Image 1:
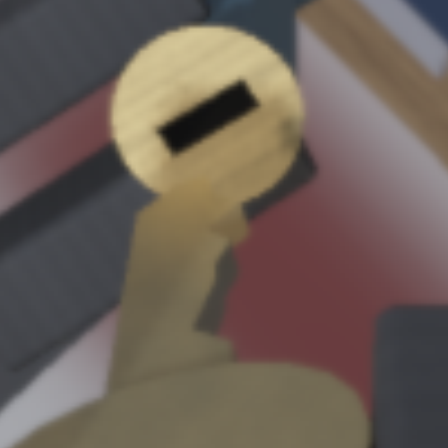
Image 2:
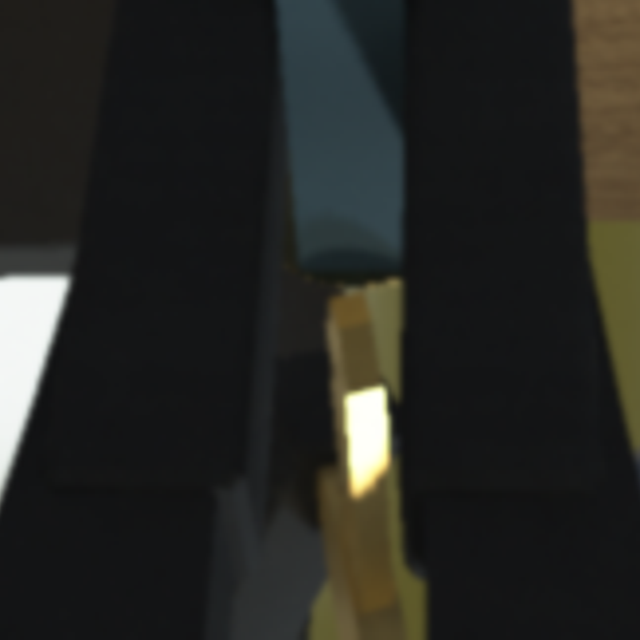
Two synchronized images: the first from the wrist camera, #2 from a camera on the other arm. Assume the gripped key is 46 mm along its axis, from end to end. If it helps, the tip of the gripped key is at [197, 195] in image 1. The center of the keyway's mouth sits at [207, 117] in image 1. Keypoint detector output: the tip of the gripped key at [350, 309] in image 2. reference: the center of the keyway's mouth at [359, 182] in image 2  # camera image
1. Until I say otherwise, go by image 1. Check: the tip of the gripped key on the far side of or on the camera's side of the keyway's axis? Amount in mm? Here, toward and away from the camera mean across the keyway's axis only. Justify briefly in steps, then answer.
Image 1: tip at [197, 195], keyway at [207, 117]
Image 2: tip at [350, 309], keyway at [359, 182]
Let g be the gap along the axis, d the offset away from image 1's camera, and s the offset to the right in image 1
s ≈ -0.2 mm
In image 1 it looks 4.7 mm out along the axis: 0.35 g + 0.94 d = 4.7
In image 2 it looks 6.7 mm out along the axis: 0.59 g + 0.44 d - 0.68 s = 6.7
Solving: g = 10.2 mm, d = 1.2 mm
Answer: 1.2 mm to the far side

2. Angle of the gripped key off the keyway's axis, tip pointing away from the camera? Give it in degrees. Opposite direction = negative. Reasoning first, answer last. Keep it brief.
Tip at [197, 195]
20 mm back along its center line: [179, 348]
If it were straight, that would be at [182, 346]
The difference has a component of 1.8 px away from the camera
At about 18.0 px/mm, that's 1.8 / 18.0 = 0.1 mm
Its rear end leans asin(0.1 / 20) = 0° that way
Answer: 0

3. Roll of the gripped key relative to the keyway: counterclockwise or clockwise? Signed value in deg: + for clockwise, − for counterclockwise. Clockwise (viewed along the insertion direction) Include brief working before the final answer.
Across its tip, its midline runs from [181, 199] to [212, 190]
Matched to the keyway, that would run from [183, 202] to [210, 187]
So it's rolled about 15° clockwise
Answer: 15

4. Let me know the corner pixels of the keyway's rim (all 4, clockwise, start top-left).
[154, 129], [242, 76], [261, 105], [173, 158]

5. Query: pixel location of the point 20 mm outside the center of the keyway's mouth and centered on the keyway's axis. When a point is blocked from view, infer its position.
[196, 243]

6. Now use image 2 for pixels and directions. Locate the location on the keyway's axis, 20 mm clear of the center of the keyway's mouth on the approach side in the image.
[370, 392]

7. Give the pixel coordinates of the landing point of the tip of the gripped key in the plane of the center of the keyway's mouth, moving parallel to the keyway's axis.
[344, 197]

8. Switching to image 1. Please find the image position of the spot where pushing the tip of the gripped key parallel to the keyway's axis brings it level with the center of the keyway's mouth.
[203, 134]
